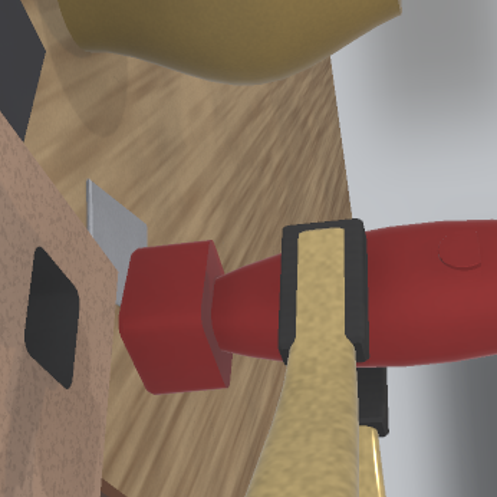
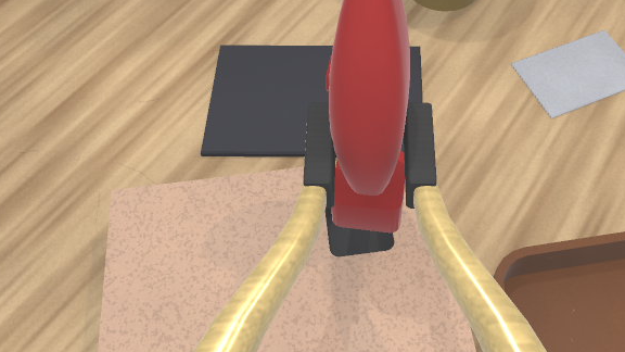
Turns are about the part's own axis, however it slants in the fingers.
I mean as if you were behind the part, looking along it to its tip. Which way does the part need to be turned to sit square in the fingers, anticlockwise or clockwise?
anticlockwise

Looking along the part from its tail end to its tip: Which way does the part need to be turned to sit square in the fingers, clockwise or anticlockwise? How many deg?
anticlockwise, 8 degrees

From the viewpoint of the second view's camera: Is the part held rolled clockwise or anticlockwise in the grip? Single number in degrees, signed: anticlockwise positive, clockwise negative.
-8

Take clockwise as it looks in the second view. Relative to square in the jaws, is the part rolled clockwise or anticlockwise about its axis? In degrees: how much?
clockwise, 8 degrees
